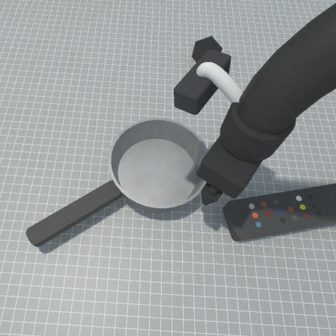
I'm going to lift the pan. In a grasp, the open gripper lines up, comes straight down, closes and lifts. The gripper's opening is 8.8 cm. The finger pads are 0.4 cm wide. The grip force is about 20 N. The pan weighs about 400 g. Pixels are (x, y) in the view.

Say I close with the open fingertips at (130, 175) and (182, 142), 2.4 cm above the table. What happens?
The fingers miss it, and close on air.
